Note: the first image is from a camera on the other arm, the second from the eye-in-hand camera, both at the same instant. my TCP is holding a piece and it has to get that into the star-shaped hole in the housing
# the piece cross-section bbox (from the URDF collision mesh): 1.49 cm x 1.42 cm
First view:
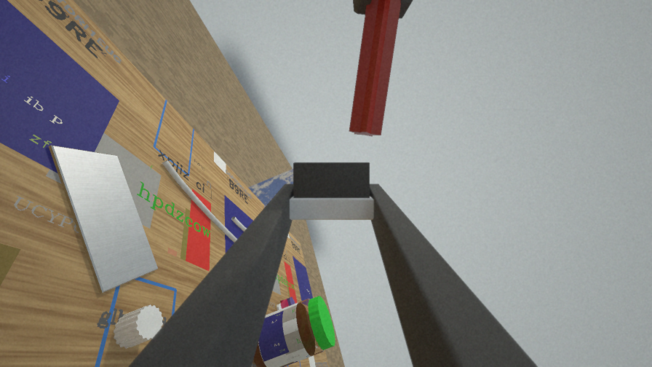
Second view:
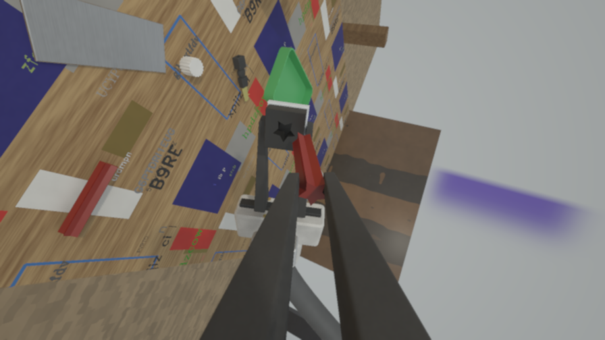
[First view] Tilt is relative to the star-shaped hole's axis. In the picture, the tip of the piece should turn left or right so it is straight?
right
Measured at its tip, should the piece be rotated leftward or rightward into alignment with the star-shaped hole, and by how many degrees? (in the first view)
Rightward, 8°
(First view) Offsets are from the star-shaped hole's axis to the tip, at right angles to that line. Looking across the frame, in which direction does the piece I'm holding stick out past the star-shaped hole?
To the right.
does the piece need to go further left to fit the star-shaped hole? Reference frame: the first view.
yes
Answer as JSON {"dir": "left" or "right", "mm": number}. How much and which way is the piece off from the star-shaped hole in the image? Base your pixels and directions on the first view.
{"dir": "right", "mm": 16}
